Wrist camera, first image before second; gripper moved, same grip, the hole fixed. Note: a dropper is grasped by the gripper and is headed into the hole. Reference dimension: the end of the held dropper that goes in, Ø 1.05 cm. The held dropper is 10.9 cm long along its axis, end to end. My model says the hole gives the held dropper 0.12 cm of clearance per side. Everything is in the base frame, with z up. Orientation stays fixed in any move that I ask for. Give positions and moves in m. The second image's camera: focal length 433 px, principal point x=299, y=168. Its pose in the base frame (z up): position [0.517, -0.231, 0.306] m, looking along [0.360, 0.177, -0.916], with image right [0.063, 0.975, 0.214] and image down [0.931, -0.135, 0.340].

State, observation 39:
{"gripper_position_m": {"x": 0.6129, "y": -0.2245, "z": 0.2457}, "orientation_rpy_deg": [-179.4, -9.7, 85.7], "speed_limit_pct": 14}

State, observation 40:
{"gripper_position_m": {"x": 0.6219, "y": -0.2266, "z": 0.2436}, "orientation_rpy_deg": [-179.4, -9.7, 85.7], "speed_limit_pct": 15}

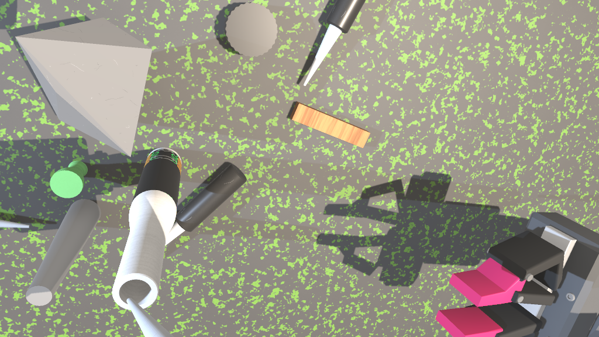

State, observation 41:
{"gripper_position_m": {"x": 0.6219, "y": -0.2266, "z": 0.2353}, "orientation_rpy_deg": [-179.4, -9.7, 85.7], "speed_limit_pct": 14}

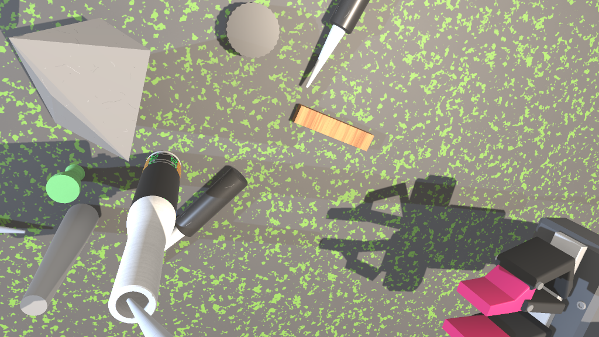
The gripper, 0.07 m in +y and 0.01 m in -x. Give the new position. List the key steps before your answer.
Now at {"x": 0.6219, "y": -0.2266, "z": 0.2353}
Move by {"x": -0.0100, "y": 0.0700, "z": 0.0000}
x: 0.6219 - 0.0100 = 0.6119
y: -0.2266 + 0.0700 = -0.1566
z: 0.2353 + 0.0000 = 0.2353
So: {"x": 0.6119, "y": -0.1566, "z": 0.2353}
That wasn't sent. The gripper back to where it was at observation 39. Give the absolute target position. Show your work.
Now at {"x": 0.6219, "y": -0.2266, "z": 0.2353}
Move by {"x": -0.0090, "y": 0.0021, "z": 0.0104}
x: 0.6219 - 0.0090 = 0.6129
y: -0.2266 + 0.0021 = -0.2245
z: 0.2353 + 0.0104 = 0.2457
So: {"x": 0.6129, "y": -0.2245, "z": 0.2457}
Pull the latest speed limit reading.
14%
